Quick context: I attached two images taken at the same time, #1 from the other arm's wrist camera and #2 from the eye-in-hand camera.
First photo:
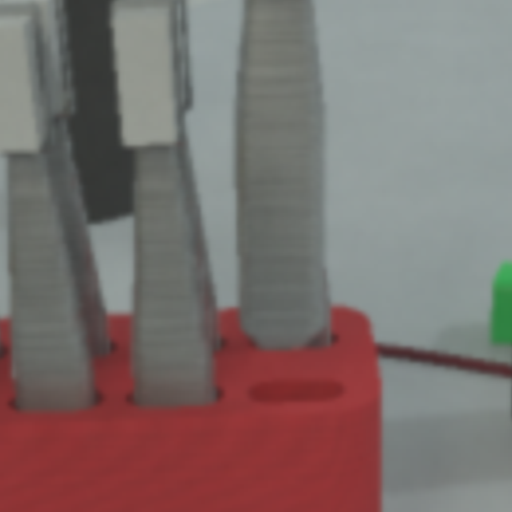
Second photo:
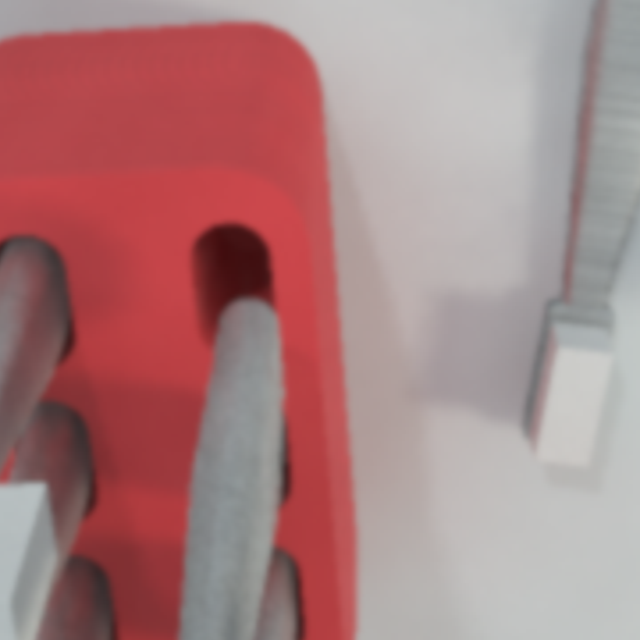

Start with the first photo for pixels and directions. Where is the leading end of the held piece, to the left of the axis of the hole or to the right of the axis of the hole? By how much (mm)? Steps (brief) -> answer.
Leading end at (282, 344), hole at (295, 390)
Gap along the axis ≈ 11.3 mm
Pushed straight in, it lands at (284, 397)
Its miss has a component of 11.6 px left
Scale that way ≈ 5.07 px/mm
Offset = 11.6 / 5.07 = 2.3 mm
Answer: 2.3 mm left
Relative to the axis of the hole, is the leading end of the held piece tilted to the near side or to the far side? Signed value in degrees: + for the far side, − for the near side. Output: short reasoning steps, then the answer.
If it were straight, the held piece would be seen about 67° from end-on
It's seen about 67° from end-on
Its rear end leans 67 - 67 = 0°
Answer: 0
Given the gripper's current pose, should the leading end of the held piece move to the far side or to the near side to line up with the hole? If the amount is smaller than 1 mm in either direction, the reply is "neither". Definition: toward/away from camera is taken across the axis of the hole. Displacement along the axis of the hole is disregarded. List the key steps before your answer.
The first photo: leading end at (282, 344), hole at (295, 390)
The second photo: leading end at (254, 346), hole at (234, 292)
Let g be the gap along the axis, d the offset away from the first photo's camera, and s the offset to the right in the first photo
s ≈ -2.3 mm
In the first photo it looks 8.9 mm out along the axis: 0.91 g + 0.42 d = 8.9
In the second photo it looks 3.5 mm across the axis (right is positive): -0.97 d - 0.23 s = 3.5
Solving: g = 11.2 mm, d = -3.1 mm
Answer: Far side
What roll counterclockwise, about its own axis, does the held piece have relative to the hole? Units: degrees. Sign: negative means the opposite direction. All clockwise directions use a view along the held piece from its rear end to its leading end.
-1
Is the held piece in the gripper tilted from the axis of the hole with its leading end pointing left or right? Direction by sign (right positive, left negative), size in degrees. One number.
-1
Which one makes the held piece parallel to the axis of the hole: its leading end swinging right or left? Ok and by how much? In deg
1° right
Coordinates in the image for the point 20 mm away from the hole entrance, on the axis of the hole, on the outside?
(292, 295)
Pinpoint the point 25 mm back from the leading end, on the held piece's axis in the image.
(280, 218)
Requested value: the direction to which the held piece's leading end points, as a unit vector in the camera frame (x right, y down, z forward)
[0.05, 0.87, 0.48]
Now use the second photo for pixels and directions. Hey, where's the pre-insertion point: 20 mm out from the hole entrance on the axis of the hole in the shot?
(222, 363)
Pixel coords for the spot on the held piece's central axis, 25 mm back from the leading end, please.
(240, 444)
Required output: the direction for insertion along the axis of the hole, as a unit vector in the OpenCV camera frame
[0.00, -0.40, 0.92]
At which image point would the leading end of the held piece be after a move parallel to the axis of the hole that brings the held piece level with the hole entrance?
(259, 306)
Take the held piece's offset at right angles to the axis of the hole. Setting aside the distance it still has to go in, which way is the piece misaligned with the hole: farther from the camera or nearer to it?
Farther
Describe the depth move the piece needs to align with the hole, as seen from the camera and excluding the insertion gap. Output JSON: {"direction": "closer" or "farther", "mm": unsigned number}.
{"direction": "closer", "mm": 1.6}
